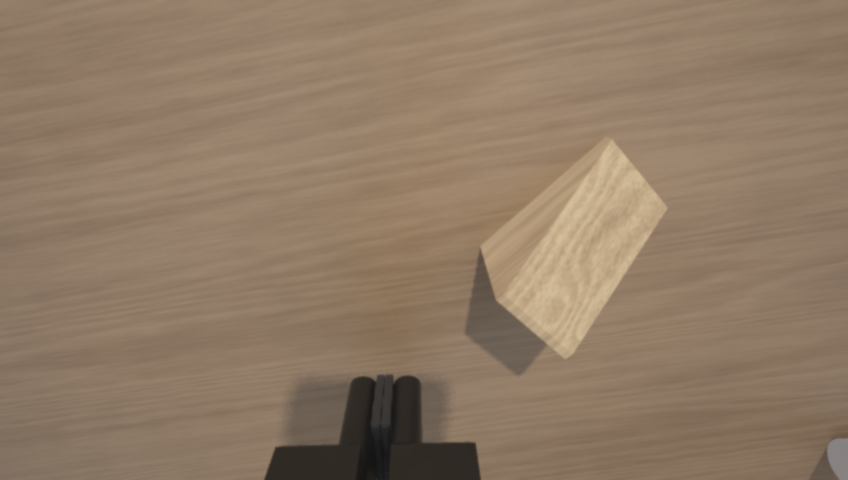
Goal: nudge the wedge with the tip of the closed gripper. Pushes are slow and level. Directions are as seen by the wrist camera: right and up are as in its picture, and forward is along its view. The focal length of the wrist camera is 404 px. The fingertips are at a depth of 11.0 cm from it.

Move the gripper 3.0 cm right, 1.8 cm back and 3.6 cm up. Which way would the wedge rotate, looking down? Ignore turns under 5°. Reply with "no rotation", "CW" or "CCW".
CW
